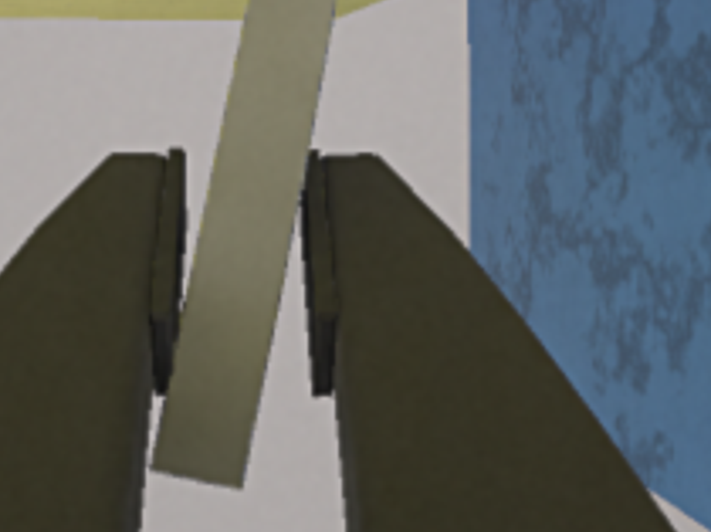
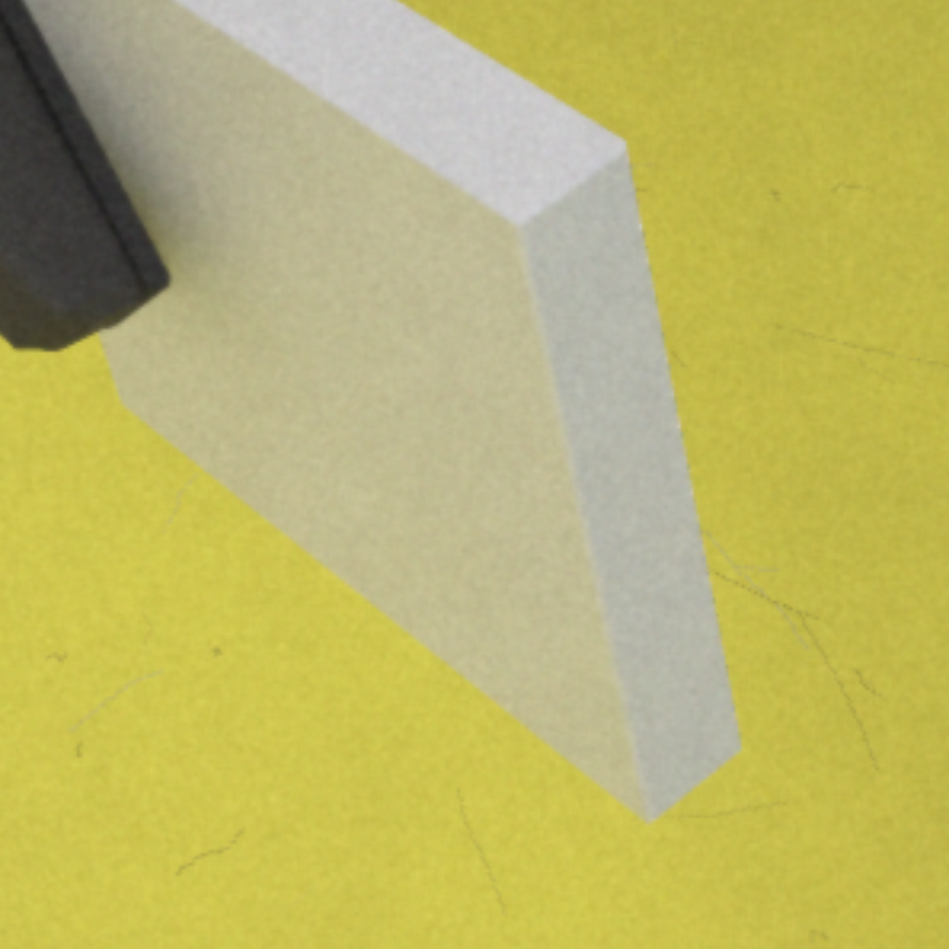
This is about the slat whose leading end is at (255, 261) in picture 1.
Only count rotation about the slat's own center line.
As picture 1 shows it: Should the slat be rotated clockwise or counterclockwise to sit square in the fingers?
counterclockwise
